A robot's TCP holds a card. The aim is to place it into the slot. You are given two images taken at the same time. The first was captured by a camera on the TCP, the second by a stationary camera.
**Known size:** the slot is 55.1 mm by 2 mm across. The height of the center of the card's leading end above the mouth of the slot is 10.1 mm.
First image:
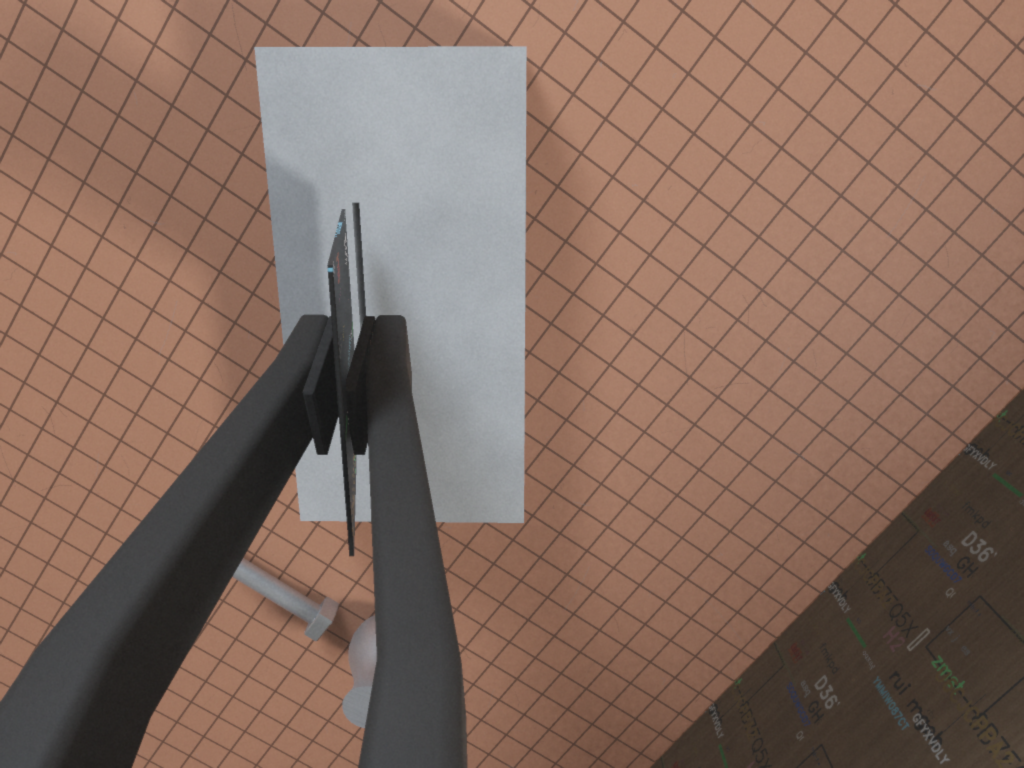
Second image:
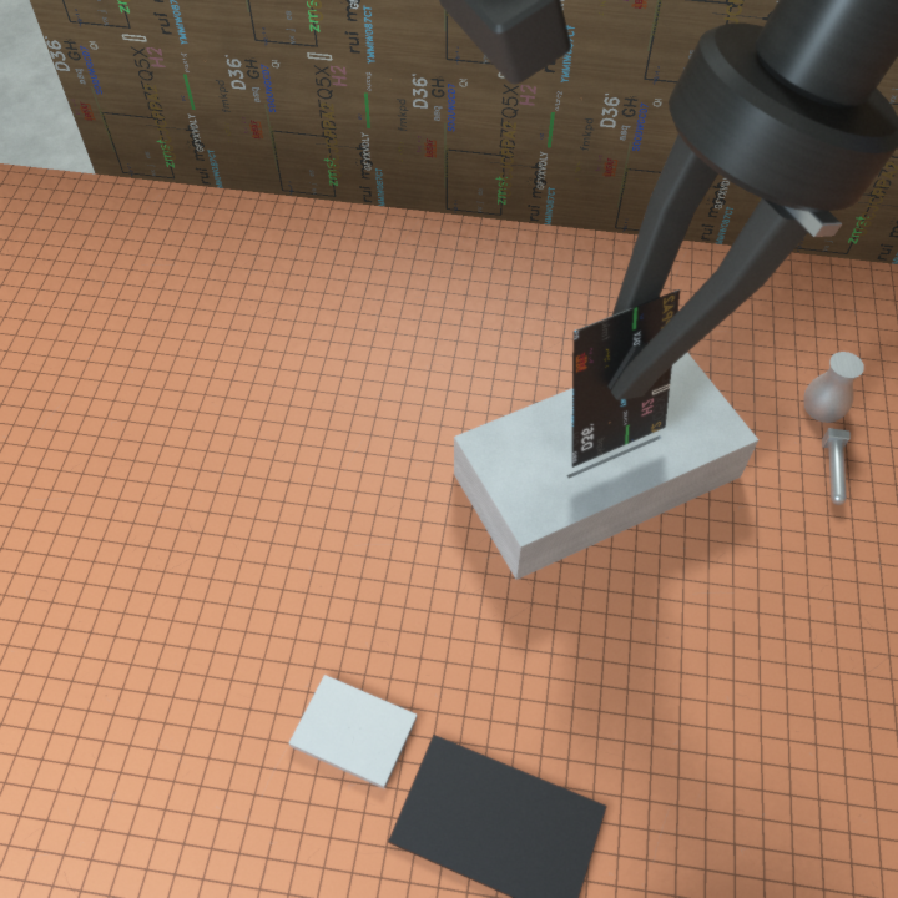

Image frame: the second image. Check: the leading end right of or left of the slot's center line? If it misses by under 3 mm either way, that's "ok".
ok
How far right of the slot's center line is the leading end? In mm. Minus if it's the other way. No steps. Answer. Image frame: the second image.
0.8
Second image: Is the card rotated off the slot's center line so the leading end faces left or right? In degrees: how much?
right, 8°
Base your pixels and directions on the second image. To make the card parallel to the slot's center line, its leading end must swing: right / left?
left
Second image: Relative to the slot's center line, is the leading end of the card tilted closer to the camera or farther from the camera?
closer
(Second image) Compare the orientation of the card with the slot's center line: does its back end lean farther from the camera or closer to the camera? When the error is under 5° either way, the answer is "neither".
farther
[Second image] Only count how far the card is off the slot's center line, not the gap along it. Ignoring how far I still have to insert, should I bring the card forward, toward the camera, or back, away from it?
I should bring it back.
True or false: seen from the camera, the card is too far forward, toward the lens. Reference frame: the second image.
True
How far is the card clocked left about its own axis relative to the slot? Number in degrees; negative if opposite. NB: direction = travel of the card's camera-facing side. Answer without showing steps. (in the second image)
0
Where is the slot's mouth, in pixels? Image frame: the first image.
[361, 300]
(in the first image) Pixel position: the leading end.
[350, 308]
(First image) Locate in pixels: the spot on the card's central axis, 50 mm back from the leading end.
[346, 360]
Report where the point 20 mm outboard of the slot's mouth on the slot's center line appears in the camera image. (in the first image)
[346, 317]
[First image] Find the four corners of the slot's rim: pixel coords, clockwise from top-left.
[352, 204], [359, 204], [370, 390], [364, 390]
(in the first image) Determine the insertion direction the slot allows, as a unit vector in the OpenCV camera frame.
[0.02, -0.32, 0.95]
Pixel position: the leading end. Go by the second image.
[619, 447]
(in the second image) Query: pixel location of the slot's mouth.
[614, 456]
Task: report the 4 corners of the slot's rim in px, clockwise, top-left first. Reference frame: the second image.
[567, 475], [659, 435], [661, 438], [569, 478]
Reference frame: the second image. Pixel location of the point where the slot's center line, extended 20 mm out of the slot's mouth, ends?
[620, 434]
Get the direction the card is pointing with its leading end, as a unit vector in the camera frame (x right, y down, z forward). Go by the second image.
[0.08, 0.69, 0.72]
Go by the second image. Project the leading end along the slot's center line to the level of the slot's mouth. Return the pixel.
[616, 458]
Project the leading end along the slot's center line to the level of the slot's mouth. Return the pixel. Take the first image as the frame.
[357, 300]
